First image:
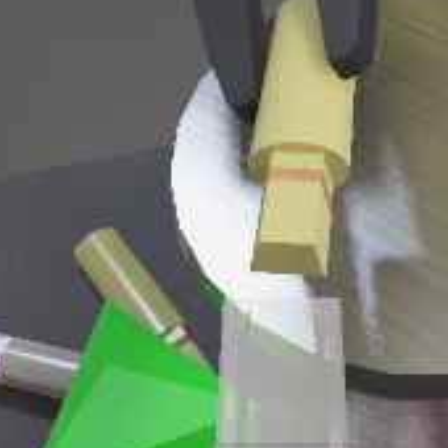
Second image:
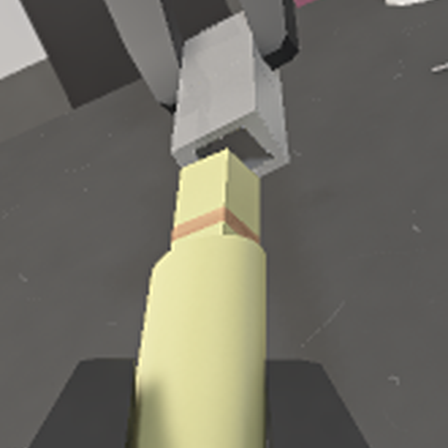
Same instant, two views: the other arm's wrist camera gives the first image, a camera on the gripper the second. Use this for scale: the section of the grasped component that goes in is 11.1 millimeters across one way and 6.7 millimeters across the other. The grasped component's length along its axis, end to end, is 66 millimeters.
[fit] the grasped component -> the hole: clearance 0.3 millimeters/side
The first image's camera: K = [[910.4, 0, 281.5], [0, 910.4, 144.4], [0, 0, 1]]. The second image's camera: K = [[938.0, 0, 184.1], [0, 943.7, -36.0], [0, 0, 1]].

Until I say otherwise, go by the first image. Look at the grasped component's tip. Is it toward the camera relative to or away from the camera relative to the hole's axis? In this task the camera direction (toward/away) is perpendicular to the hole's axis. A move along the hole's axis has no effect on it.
Toward
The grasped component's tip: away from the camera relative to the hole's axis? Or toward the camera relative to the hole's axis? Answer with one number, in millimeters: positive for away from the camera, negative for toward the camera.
-3
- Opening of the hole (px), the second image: [230, 157]
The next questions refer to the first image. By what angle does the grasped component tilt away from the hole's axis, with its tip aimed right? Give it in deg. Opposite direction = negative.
-5
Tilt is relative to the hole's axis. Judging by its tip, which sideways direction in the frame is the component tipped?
Left
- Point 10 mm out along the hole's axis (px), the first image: [281, 263]
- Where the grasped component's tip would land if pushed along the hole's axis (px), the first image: [287, 308]
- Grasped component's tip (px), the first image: [287, 259]
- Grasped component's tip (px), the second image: [215, 173]
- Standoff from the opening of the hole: 9 mm
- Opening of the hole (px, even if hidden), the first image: [281, 321]
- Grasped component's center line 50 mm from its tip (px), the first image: [311, 63]
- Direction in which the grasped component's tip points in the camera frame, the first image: [-0.09, 0.62, -0.78]
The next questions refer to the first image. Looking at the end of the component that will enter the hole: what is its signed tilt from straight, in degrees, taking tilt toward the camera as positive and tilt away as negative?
5°
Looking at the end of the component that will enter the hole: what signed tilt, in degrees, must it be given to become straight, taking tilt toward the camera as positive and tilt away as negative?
-5°
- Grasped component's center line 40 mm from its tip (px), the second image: [197, 403]
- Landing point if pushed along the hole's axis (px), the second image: [216, 145]
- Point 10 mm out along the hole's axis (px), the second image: [229, 192]
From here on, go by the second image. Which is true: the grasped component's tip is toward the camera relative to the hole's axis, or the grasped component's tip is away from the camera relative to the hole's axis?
Toward
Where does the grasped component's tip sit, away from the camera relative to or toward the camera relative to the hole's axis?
Toward
